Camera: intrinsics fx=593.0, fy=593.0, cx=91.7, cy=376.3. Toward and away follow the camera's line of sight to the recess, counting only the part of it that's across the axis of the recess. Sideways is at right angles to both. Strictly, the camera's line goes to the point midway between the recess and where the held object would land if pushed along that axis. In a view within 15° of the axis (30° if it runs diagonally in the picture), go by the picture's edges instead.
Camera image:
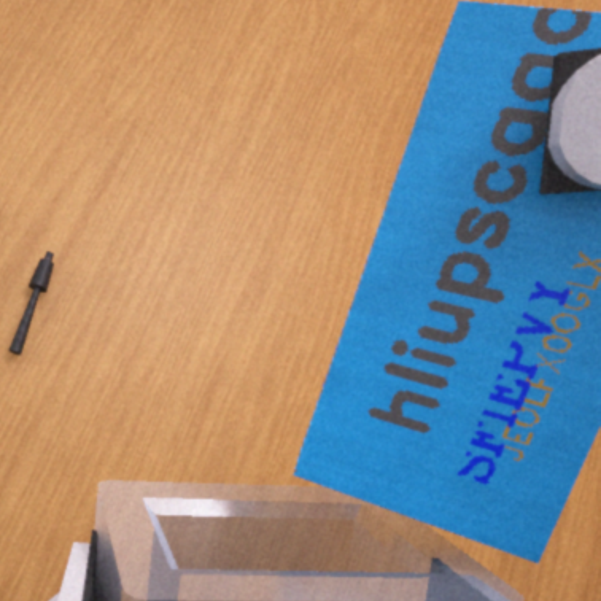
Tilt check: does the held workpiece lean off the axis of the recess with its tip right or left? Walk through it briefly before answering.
Tip at [402, 501]
50 mm back along its center line: [548, 128]
If it were straight, that would be at [479, 114]
The difference has a component of 78.1 px right
At about 9.87 px/mm, that's 78.1 / 9.87 = 7.9 mm
Its back end leans asin(7.9 / 50) = 9° that way, so its tip points left
Answer: Left
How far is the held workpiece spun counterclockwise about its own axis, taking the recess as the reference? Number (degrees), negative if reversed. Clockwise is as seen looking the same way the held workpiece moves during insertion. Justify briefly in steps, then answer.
Across its tip, its midline runs from [296, 463] to [521, 543]
Matched to the recess, that would run from [306, 480] to [493, 521]
So it's rolled about 28° clockwise
Answer: -28
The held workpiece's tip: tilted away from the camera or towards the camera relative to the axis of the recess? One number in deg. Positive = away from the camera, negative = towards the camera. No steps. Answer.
-5
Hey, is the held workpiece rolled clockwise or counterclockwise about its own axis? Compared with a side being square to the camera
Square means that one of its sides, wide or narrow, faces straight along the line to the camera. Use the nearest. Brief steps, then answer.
Across its tip, its midline runs from [296, 463] to [521, 543]
Square to the camera, that would run from [298, 460] to [525, 549]
So it's rolled about 10° counterclockwise
Answer: Counterclockwise
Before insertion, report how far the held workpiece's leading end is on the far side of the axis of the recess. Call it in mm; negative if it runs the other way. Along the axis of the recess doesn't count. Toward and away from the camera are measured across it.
+8.0
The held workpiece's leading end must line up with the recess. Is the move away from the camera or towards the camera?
Towards
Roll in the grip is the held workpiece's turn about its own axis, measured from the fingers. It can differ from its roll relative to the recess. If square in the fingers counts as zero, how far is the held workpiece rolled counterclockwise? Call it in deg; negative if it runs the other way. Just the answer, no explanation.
-11
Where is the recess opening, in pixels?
[279, 531]
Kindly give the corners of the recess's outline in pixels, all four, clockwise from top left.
[156, 503], [356, 508], [423, 565], [182, 560]
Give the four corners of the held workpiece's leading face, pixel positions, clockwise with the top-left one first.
[299, 453], [507, 526], [538, 564], [293, 475]
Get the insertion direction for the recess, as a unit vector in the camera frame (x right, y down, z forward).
[-0.07, 0.97, 0.22]
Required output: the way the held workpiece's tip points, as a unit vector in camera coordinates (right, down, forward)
[-0.25, 0.95, 0.20]
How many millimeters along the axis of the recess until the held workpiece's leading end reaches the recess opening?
5.3 mm
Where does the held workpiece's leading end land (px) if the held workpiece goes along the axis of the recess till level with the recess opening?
[395, 536]
